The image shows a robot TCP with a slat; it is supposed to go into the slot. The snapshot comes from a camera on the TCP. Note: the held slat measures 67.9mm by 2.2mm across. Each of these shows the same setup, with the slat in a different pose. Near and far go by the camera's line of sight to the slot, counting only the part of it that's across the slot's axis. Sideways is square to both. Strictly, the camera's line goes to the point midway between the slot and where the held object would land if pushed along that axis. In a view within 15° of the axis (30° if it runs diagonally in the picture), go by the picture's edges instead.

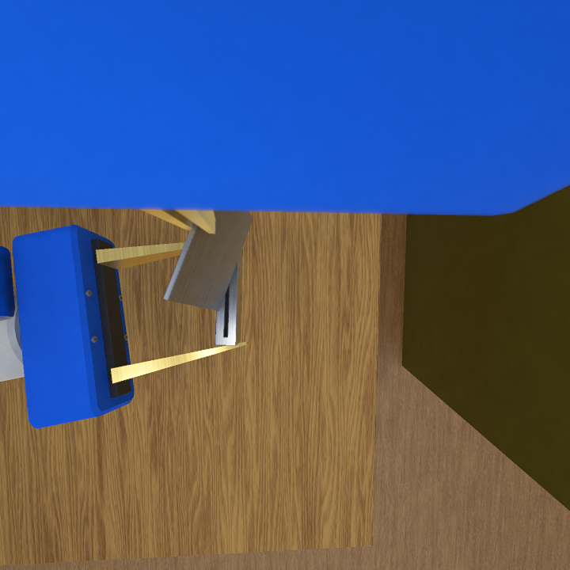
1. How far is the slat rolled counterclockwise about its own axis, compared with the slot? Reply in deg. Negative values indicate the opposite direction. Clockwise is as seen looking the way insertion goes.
-18.5
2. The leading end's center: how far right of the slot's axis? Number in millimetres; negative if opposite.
+5.6
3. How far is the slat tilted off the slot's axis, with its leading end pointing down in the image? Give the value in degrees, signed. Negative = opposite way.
-0.1

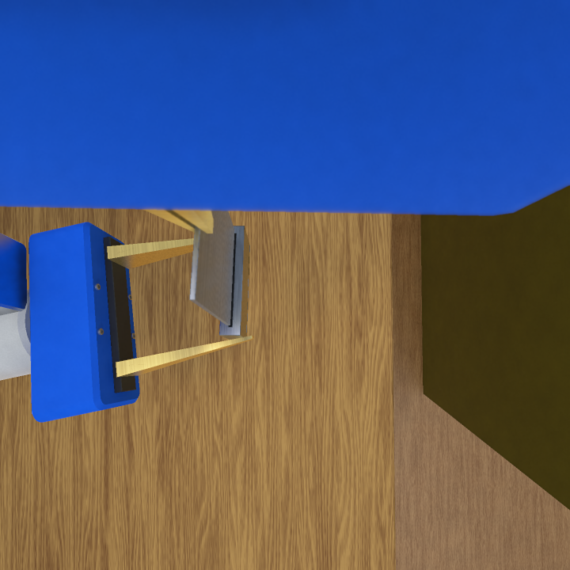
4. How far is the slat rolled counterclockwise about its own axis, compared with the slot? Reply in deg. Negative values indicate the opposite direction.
0.0
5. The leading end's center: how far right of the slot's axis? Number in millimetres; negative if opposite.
0.0
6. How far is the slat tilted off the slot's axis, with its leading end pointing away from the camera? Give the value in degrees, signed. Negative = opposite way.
+0.3

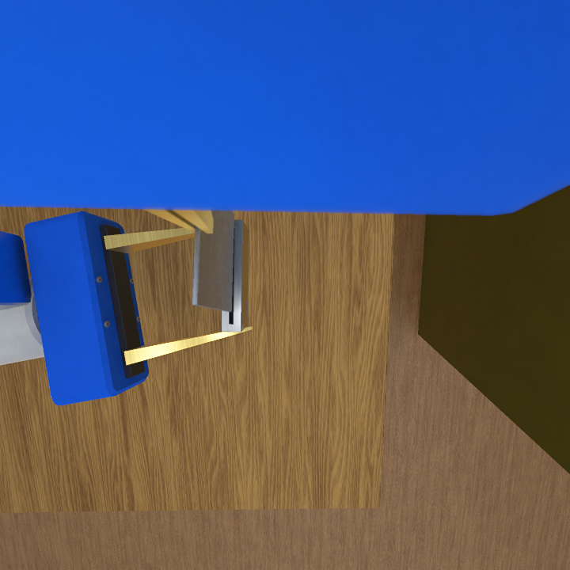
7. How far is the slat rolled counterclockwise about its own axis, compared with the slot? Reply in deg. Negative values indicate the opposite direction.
0.0
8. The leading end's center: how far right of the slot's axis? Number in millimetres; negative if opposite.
+0.7
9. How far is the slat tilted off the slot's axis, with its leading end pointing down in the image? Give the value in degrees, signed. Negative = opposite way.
+5.2

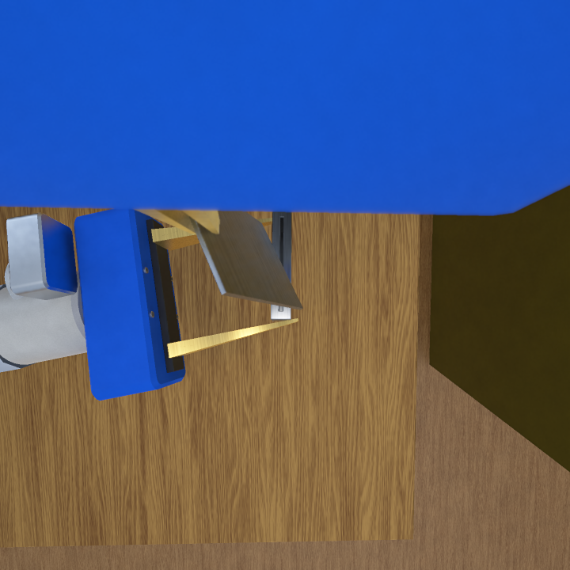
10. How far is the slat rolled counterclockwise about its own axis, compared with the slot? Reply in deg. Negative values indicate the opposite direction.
+27.0
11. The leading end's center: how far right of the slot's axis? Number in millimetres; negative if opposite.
-0.6
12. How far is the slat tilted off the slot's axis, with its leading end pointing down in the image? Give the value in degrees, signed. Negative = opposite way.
+0.2
